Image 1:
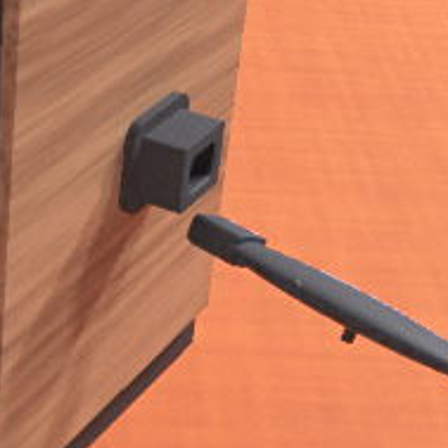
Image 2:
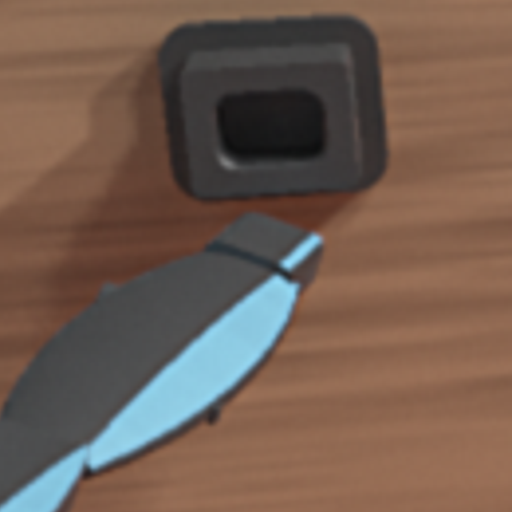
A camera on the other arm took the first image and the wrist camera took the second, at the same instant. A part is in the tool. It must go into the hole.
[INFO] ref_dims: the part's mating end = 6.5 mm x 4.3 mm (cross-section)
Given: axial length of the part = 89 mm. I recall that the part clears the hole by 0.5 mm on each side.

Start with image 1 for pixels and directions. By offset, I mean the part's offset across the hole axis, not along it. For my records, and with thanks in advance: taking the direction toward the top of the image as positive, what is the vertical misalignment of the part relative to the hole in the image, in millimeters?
-8 mm

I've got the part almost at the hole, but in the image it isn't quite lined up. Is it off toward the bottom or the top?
bottom

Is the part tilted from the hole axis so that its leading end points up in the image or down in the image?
up

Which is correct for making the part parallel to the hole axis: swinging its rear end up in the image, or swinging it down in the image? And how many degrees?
8.1 degrees up

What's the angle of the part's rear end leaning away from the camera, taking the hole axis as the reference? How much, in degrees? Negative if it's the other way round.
-12.9

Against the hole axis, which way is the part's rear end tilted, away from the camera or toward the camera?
toward

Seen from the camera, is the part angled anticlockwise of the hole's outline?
No

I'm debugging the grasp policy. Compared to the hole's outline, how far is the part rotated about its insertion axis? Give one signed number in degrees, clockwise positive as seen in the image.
22.3°

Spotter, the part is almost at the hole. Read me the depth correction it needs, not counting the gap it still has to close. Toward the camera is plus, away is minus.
+4 mm

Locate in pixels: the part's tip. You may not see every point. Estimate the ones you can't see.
(201, 226)

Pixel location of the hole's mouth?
(202, 167)

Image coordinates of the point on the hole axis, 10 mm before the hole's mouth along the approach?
(271, 189)

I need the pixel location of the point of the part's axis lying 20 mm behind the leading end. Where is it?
(318, 289)

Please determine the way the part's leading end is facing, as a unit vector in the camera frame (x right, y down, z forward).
[-0.71, -0.42, 0.57]

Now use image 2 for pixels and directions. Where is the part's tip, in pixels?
(280, 246)

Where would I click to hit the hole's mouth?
(270, 129)

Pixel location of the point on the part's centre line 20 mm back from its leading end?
(185, 330)

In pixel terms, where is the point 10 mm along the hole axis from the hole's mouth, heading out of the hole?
(262, 161)

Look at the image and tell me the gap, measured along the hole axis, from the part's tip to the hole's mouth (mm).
1

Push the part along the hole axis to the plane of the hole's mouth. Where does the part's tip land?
(281, 243)

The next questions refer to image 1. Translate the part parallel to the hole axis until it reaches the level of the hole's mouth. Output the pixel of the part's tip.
(195, 224)

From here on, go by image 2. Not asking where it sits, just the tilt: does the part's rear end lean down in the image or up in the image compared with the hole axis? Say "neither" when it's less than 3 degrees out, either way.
neither
